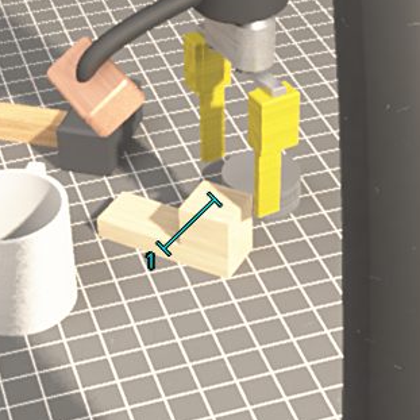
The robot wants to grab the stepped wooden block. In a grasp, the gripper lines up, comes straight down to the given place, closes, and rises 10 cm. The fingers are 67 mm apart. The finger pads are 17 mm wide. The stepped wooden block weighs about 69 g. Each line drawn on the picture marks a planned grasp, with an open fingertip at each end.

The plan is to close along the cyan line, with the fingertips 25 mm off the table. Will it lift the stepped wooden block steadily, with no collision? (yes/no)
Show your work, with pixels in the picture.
Open fingertips: (163, 248) and (214, 199)
Way in: clear.
The fingers overlap it by 25 mm from their tips.
Width at the pads: 37 mm
Once gripped, the pads press on it head-on.
Weight: about 69 g
Center of mass: (191, 228), 3 mm horizontally from the middle of where it's gripped
The pads can hold that.
Answer: yes
